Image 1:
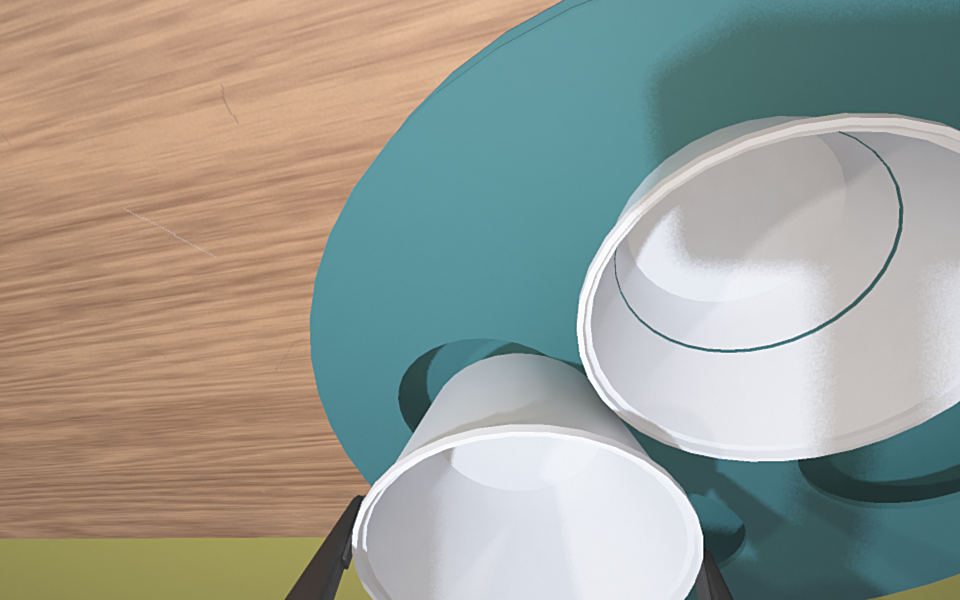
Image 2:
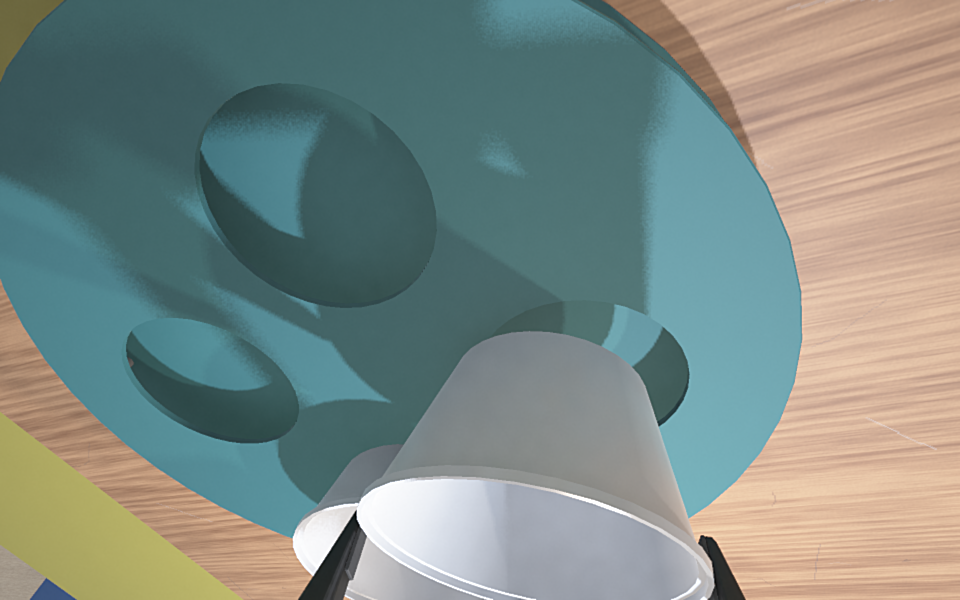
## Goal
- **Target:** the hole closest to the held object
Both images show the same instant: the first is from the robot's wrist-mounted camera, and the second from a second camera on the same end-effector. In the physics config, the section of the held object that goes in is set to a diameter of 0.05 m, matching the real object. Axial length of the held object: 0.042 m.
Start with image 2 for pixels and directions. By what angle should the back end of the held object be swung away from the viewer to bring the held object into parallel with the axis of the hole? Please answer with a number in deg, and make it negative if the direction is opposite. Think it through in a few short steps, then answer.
If it were straight, the held object would be seen about 47° from end-on
It's seen about 56° from end-on
Its back end leans 56 - 47 = 9° away from the viewer, so its leading end points toward the viewer
Answer: -9
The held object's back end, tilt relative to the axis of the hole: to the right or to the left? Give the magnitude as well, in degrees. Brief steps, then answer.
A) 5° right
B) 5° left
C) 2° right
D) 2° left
Leading end at (548, 394)
30 mm back along its center line: (532, 504)
If it were straight, that would be at (544, 496)
The difference has a component of 12.5 px to the left
At about 4.54 px/mm, that's 12.5 / 4.54 = 2.8 mm
Its back end leans asin(2.8 / 30) = 5° that way, so its leading end points to the right
Answer: B
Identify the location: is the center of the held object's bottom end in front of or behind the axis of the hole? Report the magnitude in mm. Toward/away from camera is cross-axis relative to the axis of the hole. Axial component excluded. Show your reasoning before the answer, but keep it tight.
Image 2: leading end at (548, 394), hole at (579, 382)
Image 1: leading end at (518, 427), hole at (491, 412)
Let g be the gap along the axis, d the offset away from image 2's camera, and s the offset to the right in image 2
s ≈ -8.1 mm
In image 2 it looks 3.0 mm out along the axis: 0.72 g + 0.69 d + 0.03 s = 3.0
In image 1 it looks 2.9 mm out along the axis: 0.75 g - 0.66 d + 0.03 s = 2.9
Solving: g = 4.3 mm, d = 0.2 mm
Answer: behind, 0.2 mm
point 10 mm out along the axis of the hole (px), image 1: (487, 439)
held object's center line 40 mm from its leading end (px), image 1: (524, 555)
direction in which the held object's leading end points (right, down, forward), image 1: [0.03, -0.47, 0.88]
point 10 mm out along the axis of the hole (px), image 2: (580, 411)
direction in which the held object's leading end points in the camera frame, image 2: [0.21, -0.71, 0.67]
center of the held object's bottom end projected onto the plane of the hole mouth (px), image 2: (548, 381)
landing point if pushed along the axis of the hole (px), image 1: (519, 415)
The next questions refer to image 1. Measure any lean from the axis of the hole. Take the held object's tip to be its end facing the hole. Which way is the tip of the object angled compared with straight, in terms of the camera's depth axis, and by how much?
Away from the camera, 8°
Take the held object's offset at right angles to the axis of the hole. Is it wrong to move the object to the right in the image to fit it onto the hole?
Yes
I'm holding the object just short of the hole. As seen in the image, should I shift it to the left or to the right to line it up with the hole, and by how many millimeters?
To the left, 8.1 mm
